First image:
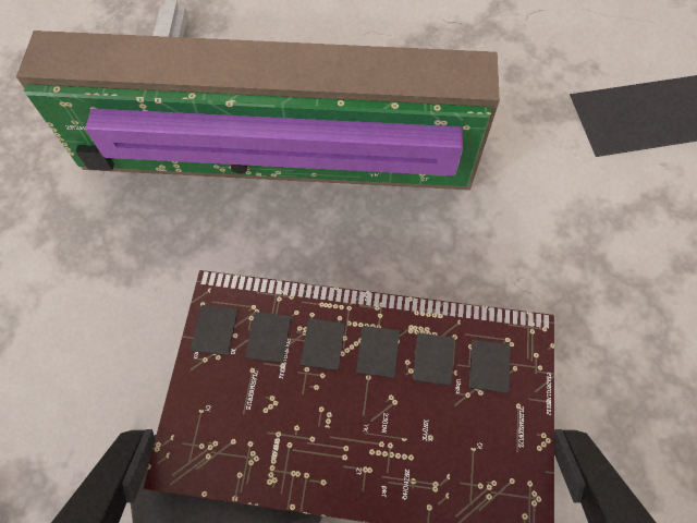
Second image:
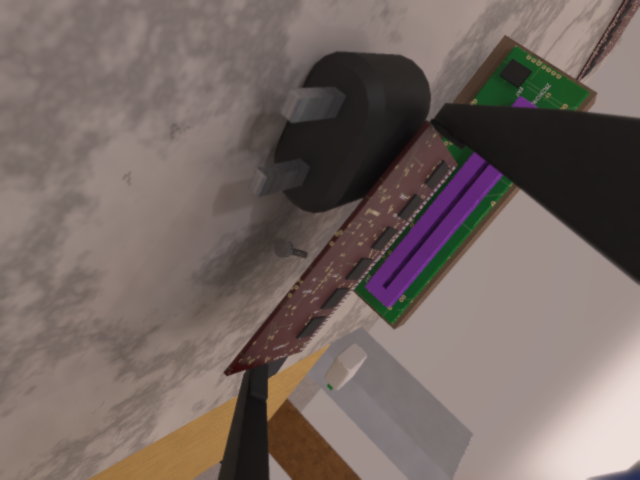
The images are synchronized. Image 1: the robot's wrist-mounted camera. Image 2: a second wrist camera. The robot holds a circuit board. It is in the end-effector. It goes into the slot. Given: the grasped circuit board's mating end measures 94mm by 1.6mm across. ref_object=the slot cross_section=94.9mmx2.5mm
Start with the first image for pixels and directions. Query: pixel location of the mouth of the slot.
(275, 153)
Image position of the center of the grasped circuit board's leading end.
(373, 292)
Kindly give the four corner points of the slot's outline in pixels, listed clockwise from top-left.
(118, 142), (433, 158), (432, 163), (121, 147)
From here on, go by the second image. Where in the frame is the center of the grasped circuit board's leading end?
(374, 261)
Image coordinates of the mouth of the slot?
(450, 207)
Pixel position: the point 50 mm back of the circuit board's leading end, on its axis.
(327, 256)
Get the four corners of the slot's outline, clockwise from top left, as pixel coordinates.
(519, 119), (524, 122), (387, 287), (383, 283)
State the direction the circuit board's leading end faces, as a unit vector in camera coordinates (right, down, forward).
[0.38, 0.07, 0.92]
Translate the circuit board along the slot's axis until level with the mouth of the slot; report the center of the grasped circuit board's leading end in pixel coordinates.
(403, 258)
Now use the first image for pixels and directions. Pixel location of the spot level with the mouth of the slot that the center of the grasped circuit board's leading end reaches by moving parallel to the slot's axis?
(380, 161)
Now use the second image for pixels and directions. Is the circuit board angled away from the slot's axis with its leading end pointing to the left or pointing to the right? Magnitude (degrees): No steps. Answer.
Left, 2°
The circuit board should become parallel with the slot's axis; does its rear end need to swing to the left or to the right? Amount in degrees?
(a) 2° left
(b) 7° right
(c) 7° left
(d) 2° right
a
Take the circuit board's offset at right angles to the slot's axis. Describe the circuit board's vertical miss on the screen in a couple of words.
Too far down
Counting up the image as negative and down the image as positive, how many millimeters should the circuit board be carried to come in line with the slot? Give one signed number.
-22.8 mm
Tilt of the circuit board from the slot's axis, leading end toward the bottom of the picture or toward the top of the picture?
Down
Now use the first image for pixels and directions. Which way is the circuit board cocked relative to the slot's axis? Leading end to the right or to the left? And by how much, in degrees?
Right, 4°
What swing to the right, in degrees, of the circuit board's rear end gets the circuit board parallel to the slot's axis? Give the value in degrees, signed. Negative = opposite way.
4
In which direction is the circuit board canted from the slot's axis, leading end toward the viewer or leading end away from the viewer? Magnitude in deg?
Toward, 1°
